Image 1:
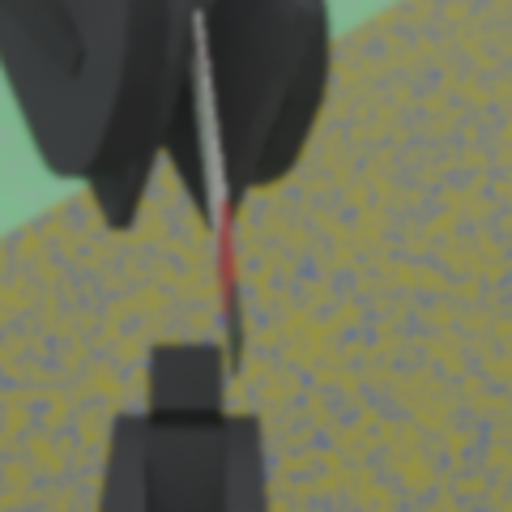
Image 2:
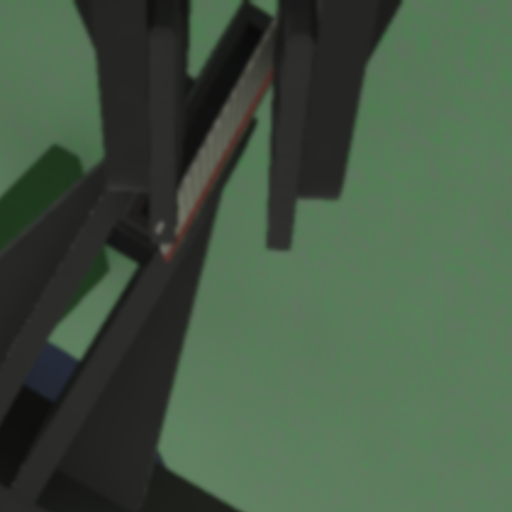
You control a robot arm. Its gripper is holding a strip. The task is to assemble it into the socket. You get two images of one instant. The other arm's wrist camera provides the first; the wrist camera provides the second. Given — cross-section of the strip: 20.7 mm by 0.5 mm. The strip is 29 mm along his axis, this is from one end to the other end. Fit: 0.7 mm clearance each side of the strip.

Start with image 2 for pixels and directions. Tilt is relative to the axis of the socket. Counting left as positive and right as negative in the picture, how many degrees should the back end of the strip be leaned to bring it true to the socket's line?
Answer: -9°
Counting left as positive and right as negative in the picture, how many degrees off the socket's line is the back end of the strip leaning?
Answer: 9°
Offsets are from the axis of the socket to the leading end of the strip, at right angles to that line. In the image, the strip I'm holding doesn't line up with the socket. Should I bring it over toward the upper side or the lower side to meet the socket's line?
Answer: upper
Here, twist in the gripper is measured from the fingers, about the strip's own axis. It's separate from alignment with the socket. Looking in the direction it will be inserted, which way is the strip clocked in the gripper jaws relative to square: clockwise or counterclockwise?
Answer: Clockwise
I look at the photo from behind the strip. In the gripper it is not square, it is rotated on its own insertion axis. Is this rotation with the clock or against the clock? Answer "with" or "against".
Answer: with
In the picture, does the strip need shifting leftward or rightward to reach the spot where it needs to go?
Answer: It needs shifting leftward.
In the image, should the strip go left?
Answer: Yes
